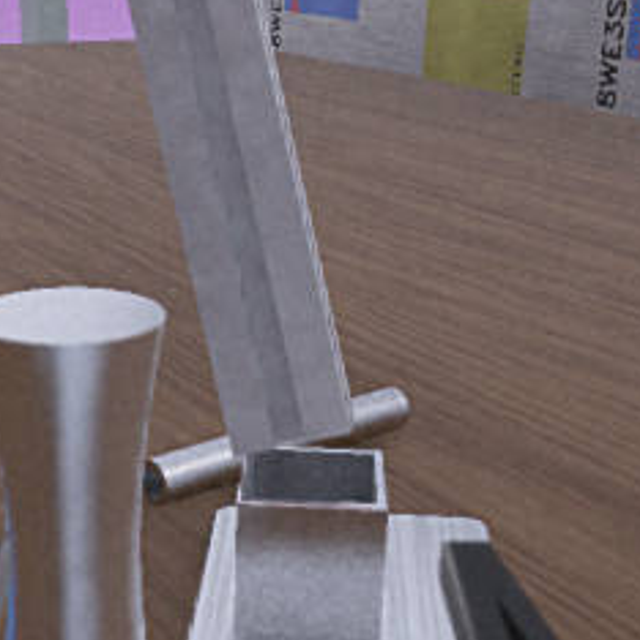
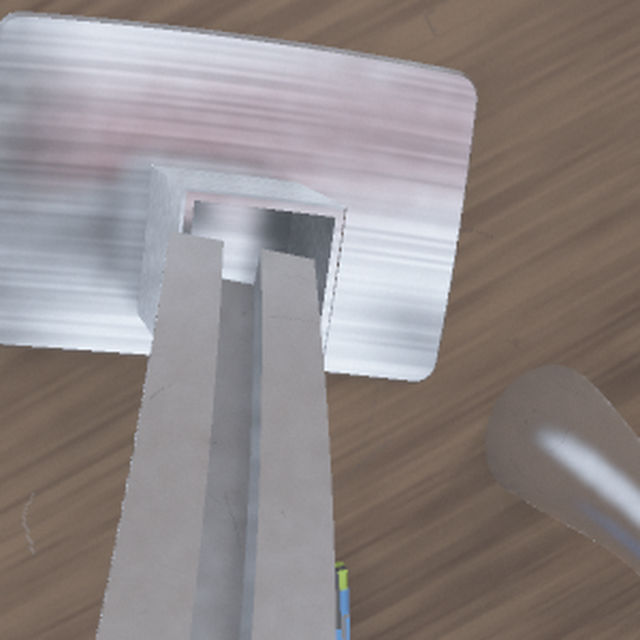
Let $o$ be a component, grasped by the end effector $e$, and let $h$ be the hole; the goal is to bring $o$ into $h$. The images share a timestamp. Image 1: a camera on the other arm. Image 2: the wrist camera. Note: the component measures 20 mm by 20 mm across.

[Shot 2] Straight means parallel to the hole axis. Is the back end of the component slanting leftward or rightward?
It slants leftward.
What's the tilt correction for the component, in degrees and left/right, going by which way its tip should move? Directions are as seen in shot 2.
13.4° left
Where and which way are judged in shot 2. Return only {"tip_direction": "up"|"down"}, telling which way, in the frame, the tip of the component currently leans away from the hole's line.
{"tip_direction": "up"}
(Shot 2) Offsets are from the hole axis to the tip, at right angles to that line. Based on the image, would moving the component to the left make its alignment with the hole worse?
Yes
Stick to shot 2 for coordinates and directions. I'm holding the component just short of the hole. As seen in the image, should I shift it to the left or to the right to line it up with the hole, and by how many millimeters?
To the right, 5 mm
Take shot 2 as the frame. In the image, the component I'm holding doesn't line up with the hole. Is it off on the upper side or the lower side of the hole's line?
lower
